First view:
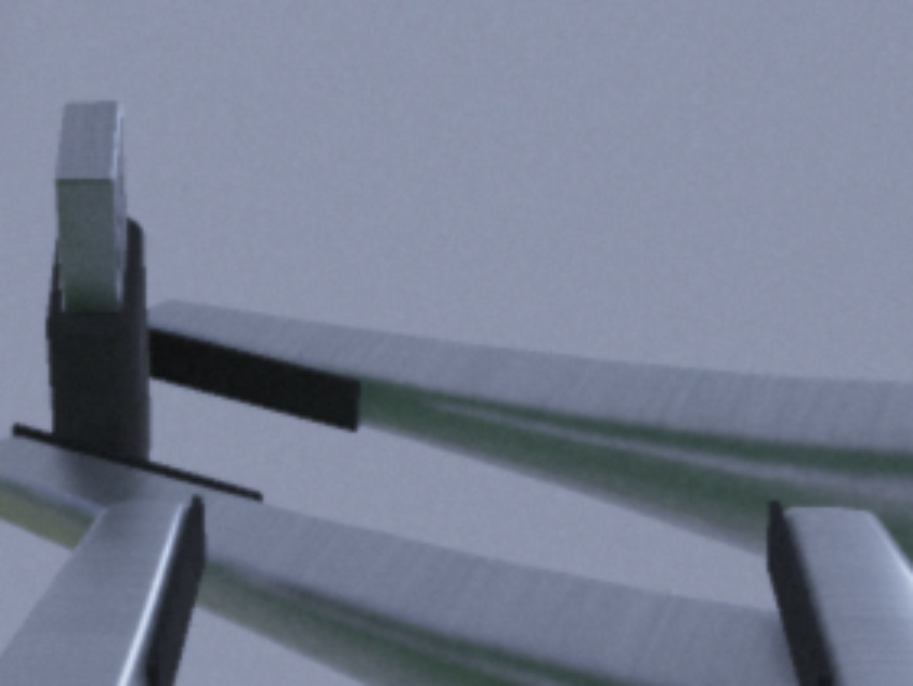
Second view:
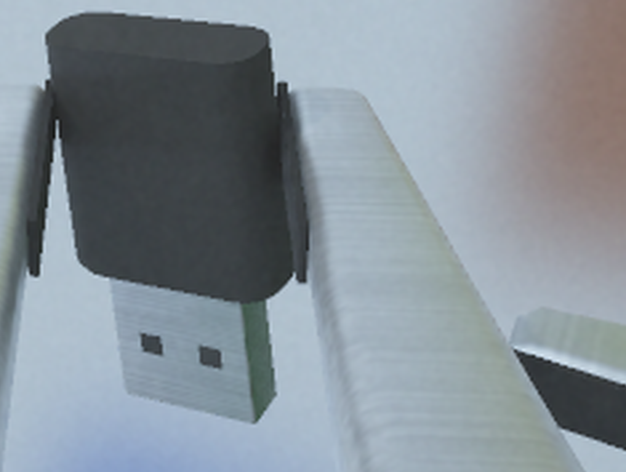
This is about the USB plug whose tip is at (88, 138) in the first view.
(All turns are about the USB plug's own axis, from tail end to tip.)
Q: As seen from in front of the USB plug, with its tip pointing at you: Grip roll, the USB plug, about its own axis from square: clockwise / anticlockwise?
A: anticlockwise
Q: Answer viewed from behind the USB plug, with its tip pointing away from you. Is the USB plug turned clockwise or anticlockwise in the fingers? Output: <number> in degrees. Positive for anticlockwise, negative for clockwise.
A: -26
